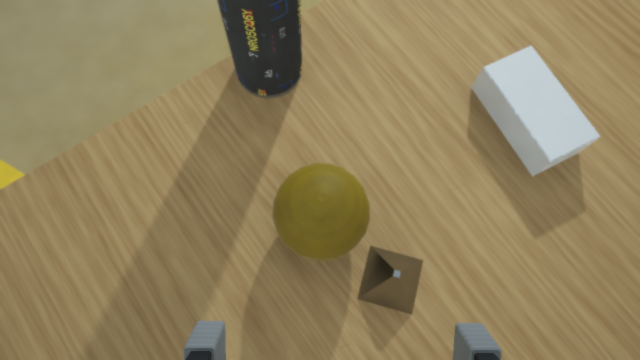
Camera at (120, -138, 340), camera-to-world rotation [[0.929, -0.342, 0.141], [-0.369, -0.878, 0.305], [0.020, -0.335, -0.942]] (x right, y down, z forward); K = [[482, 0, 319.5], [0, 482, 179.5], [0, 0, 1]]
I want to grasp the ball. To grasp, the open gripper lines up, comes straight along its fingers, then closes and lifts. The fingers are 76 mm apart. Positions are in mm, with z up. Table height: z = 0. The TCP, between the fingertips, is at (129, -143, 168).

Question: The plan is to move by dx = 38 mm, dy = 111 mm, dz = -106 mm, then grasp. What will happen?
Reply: It slips out as the fingers close.

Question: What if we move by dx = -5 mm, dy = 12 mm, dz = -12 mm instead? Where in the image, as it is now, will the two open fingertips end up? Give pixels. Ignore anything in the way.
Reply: (208, 327) and (417, 328)

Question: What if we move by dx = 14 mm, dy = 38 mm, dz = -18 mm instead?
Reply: (237, 246) and (428, 248)

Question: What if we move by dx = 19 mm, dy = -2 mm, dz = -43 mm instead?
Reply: (288, 341) and (467, 343)

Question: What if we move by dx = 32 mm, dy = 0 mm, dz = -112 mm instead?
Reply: (313, 330) and (448, 331)

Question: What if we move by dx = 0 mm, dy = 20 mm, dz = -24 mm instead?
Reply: (220, 304) and (412, 306)

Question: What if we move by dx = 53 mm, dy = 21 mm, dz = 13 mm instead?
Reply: (349, 233) and (573, 235)

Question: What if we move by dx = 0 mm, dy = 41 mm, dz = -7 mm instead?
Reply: (195, 245) and (397, 248)
